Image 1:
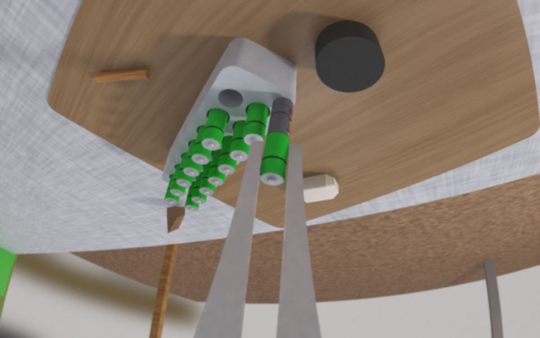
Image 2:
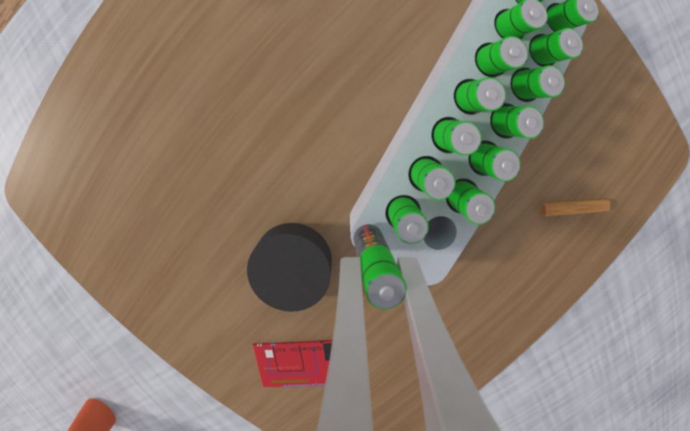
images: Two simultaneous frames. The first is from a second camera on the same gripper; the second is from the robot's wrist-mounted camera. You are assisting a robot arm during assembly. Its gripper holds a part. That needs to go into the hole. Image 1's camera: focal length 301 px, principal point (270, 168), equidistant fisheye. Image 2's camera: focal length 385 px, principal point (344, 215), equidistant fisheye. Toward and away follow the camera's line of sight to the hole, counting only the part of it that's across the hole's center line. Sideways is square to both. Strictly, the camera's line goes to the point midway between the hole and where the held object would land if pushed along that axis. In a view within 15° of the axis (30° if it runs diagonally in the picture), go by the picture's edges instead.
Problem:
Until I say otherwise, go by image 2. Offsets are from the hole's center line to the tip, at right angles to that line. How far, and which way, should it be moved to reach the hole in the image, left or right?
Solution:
24.2 mm right
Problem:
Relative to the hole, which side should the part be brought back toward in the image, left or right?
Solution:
Right
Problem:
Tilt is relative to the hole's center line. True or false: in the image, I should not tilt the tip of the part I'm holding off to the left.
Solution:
True
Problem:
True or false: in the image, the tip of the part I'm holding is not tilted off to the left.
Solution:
False
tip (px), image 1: (283, 104)
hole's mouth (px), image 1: (230, 98)
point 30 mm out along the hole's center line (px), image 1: (219, 144)
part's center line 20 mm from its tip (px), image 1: (278, 134)
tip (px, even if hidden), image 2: (367, 238)
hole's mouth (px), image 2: (439, 233)
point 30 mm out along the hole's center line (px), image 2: (463, 263)
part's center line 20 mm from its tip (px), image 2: (374, 257)
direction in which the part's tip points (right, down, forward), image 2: [-0.05, -0.25, 0.97]
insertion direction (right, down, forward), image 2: [0.00, -0.25, 0.97]
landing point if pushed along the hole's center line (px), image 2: (367, 236)
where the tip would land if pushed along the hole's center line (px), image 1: (283, 101)
